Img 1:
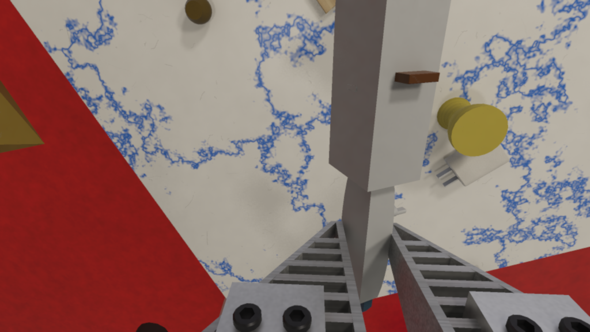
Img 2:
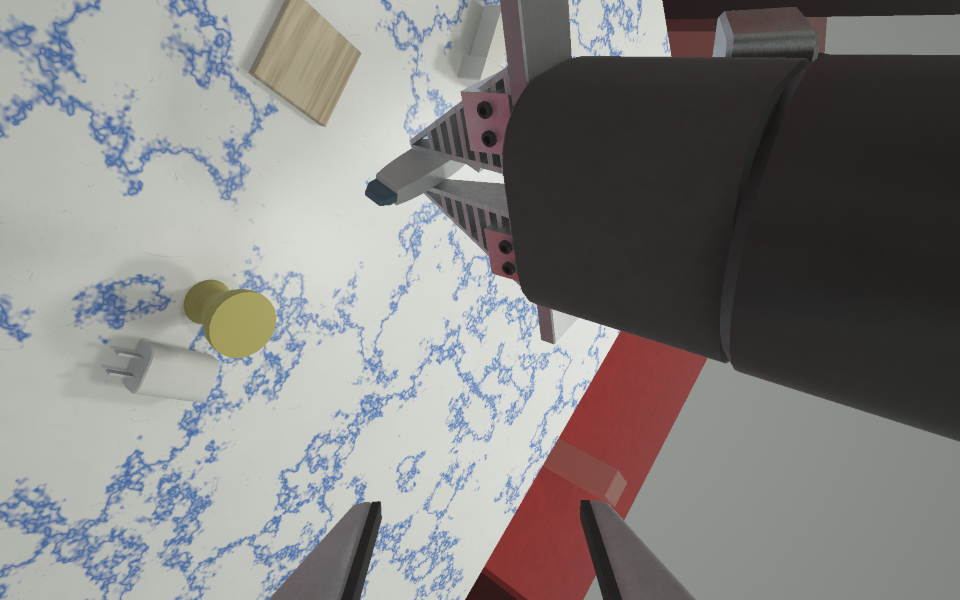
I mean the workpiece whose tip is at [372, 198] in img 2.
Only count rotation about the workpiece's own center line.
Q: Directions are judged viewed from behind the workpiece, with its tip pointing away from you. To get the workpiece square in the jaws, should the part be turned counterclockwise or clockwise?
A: Clockwise
